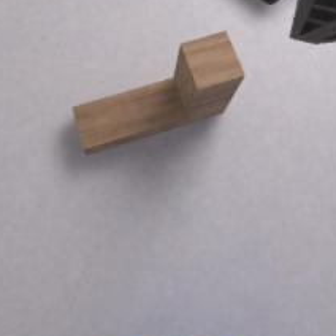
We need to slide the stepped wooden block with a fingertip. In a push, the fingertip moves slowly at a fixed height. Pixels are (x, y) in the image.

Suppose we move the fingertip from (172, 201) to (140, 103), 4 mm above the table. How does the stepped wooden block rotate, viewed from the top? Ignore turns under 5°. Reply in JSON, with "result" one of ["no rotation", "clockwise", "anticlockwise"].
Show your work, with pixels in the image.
In the image, it goes mostly up.
The center of mass is at (173, 95). Projected to the push's height, it's at (171, 105).
The push's line passes left of the center of mass.
Pushing up, left of the center of mass, turns it clockwise.
Answer: {"result": "clockwise"}
